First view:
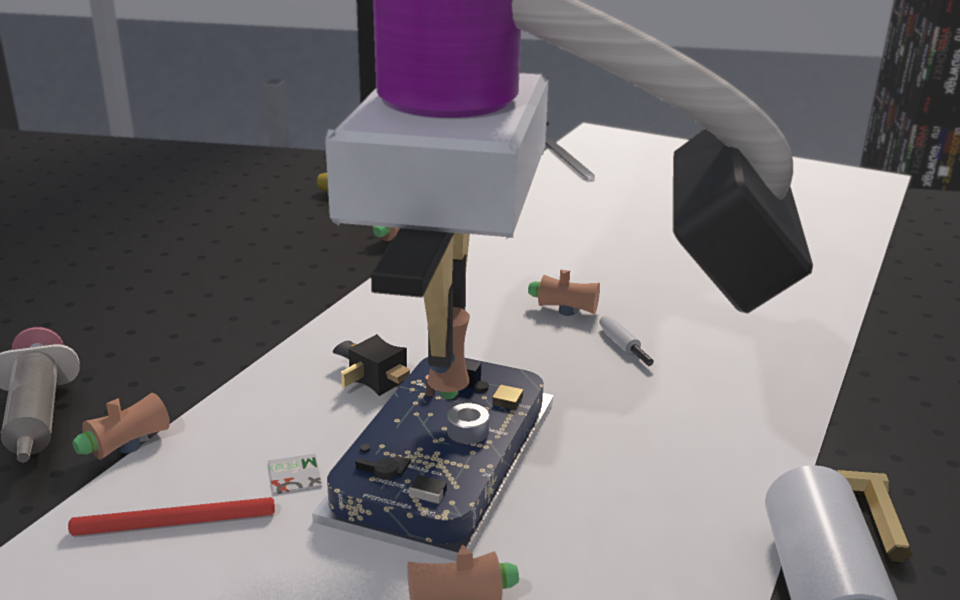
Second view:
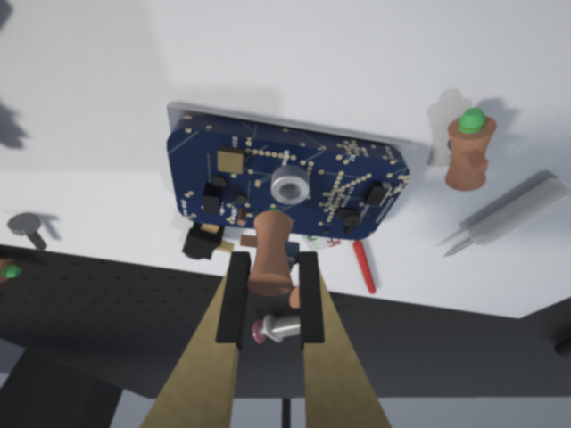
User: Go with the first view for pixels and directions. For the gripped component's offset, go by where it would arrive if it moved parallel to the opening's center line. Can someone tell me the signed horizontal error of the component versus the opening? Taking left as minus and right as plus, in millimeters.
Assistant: -7.1 mm
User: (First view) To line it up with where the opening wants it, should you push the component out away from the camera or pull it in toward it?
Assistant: Pull in
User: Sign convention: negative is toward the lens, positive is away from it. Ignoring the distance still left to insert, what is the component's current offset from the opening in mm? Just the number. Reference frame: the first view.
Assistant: 7.9
